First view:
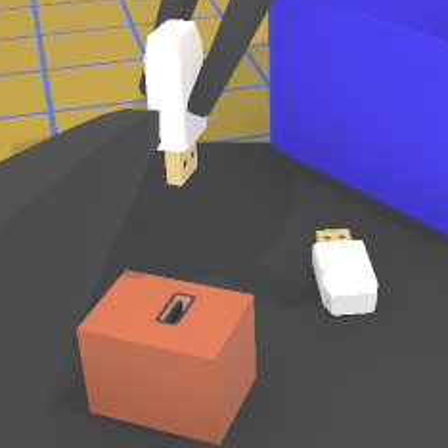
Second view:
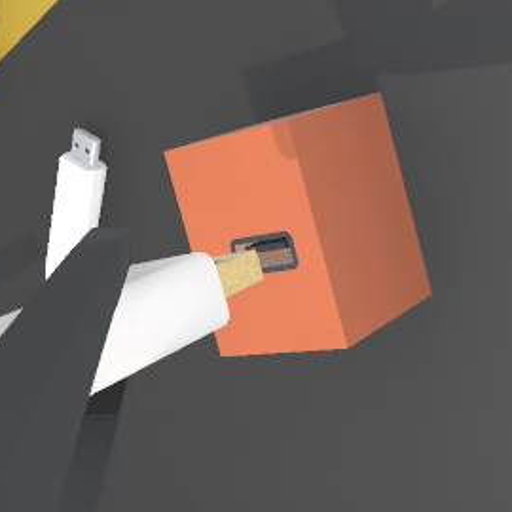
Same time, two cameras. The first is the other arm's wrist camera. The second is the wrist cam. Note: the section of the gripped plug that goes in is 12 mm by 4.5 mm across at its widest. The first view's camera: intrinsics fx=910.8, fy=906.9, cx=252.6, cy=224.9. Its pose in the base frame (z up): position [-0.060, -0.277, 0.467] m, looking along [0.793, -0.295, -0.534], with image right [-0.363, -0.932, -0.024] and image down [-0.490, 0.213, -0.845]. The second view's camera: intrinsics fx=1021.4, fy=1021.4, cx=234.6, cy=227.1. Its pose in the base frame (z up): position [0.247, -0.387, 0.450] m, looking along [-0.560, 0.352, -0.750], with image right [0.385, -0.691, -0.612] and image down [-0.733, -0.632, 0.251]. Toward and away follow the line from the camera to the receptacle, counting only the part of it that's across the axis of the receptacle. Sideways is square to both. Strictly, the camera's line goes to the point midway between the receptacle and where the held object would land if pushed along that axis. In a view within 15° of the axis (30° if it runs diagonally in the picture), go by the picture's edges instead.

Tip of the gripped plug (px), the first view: (182, 175)
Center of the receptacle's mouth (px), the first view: (175, 308)
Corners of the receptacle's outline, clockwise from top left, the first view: (177, 294), (192, 297), (174, 323), (158, 319)
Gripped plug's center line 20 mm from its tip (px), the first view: (177, 111)
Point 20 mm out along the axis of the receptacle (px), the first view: (170, 250)
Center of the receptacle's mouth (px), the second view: (263, 254)
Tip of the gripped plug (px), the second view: (229, 269)
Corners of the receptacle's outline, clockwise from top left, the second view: (234, 245), (286, 236), (293, 263), (241, 270)
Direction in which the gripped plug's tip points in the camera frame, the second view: [0.61, -0.25, 0.75]
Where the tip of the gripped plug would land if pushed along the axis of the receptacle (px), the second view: (347, 215)
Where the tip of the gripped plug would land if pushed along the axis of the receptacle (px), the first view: (189, 267)
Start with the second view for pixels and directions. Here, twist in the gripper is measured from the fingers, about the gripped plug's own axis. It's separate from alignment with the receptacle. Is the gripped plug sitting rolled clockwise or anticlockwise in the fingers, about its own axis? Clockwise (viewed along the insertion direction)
Anticlockwise
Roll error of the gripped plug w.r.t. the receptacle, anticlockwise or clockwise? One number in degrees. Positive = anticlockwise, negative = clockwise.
1.4
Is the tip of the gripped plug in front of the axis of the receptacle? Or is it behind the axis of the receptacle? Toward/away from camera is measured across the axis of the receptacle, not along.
In front
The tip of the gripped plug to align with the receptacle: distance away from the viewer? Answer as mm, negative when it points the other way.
20.4
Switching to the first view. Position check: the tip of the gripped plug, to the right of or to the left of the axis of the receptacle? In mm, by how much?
5.0 mm right
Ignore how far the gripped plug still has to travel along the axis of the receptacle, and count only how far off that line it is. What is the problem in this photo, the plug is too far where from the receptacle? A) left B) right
B
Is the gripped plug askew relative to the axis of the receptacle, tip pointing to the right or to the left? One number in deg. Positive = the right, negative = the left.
0.0
